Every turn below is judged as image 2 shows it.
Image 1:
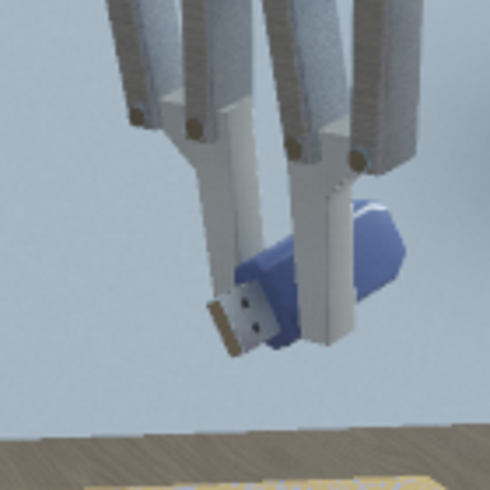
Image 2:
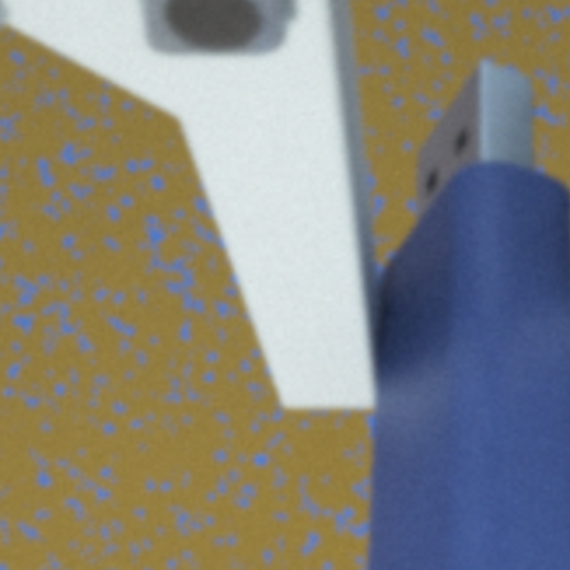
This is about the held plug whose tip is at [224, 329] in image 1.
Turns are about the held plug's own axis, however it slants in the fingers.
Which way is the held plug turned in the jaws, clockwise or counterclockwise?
Clockwise
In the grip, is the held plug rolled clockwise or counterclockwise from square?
Clockwise
